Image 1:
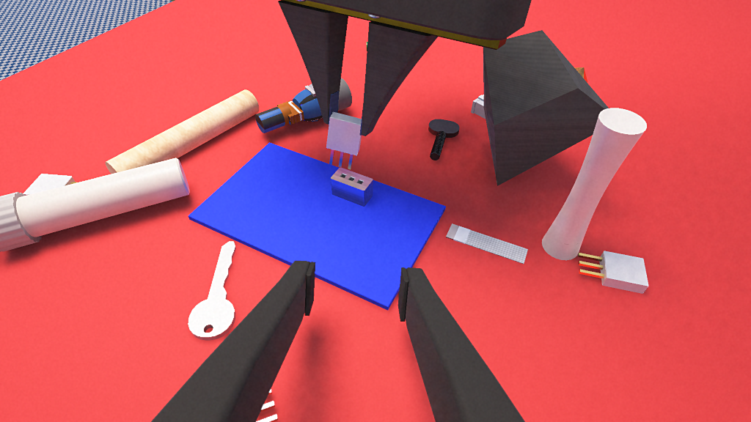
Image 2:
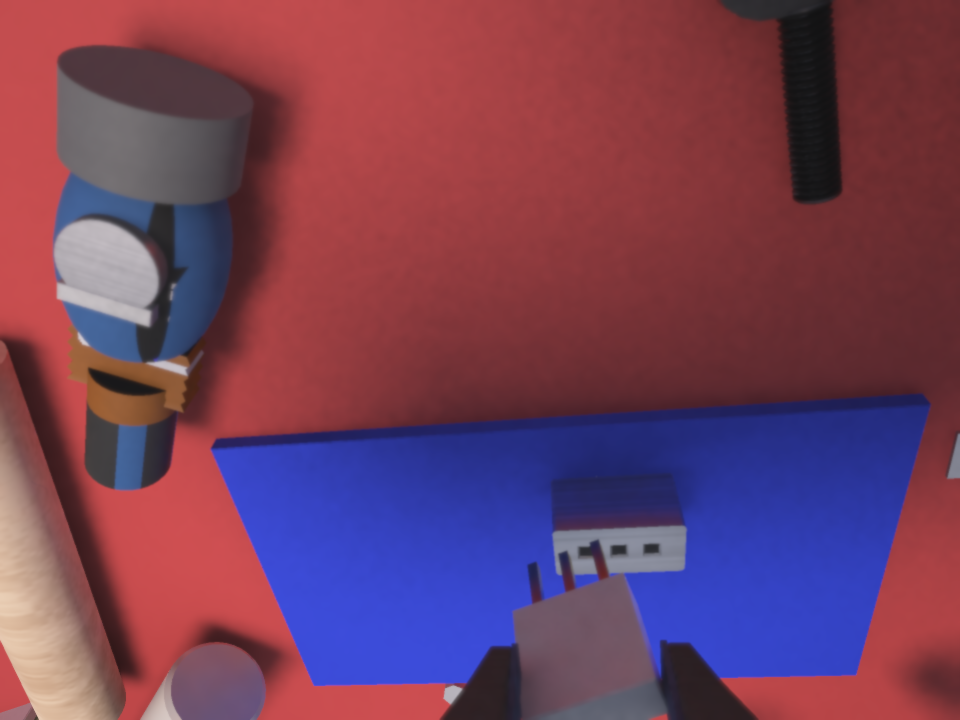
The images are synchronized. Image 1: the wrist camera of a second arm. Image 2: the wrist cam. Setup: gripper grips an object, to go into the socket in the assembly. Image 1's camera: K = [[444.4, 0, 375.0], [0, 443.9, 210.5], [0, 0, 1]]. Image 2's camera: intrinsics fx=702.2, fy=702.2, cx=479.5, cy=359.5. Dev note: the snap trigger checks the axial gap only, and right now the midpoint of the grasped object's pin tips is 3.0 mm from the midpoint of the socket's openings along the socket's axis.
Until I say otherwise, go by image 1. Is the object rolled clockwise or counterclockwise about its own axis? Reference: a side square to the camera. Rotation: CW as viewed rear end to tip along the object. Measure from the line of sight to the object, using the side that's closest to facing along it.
clockwise

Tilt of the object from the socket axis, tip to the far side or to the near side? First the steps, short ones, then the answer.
If it were straight, the object would be seen about 49° from end-on
It's seen about 55° from end-on
Its rear end leans 55 - 49 = 6° to the far side, so its tip points to the near side
Final answer: near side

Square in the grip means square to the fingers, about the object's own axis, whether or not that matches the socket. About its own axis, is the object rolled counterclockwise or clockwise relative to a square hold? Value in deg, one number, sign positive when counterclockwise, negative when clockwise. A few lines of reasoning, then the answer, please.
Across its tip, its midline runs from (329, 163) to (350, 168)
Square in the fingers, that would run from (330, 161) to (349, 170)
So it's rolled about 17° counterclockwise
Final answer: 17

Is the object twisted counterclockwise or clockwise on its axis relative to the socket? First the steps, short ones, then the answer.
Across its tip, its midline runs from (329, 163) to (350, 168)
Matched to the socket, that would run from (330, 161) to (349, 170)
So it's rolled about 16° counterclockwise
Final answer: counterclockwise

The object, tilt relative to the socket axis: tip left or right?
left

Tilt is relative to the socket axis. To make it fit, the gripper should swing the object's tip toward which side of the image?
Right

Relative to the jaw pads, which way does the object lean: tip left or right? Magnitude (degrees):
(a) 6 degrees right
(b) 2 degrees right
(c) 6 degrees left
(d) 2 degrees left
c

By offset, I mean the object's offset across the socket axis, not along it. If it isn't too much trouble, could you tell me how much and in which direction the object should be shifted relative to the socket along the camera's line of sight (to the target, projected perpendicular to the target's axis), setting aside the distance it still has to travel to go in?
7.0 mm toward the camera

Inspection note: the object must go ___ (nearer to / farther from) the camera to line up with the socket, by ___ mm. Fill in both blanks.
Nearer to, 7.0 mm

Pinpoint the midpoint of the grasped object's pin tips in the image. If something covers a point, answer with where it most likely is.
(340, 166)

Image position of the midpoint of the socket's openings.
(351, 178)

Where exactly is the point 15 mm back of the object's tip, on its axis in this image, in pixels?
(343, 142)

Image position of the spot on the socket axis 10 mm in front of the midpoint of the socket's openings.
(351, 164)

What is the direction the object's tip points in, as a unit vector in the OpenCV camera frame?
[-0.18, 0.74, 0.64]

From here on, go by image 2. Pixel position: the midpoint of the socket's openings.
(619, 551)

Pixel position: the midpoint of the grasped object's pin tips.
(564, 555)

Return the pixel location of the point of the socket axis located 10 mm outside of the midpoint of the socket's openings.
(626, 604)

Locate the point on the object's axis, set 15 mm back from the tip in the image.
(579, 628)

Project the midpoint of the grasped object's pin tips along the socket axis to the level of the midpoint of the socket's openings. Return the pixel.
(563, 540)

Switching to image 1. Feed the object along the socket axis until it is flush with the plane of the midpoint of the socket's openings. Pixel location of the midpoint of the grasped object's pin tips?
(340, 170)

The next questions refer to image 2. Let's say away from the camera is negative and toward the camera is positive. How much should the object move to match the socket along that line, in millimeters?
-3.1 mm

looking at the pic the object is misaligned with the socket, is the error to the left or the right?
to the left

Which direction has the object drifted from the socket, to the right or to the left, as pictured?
It has drifted to the left.
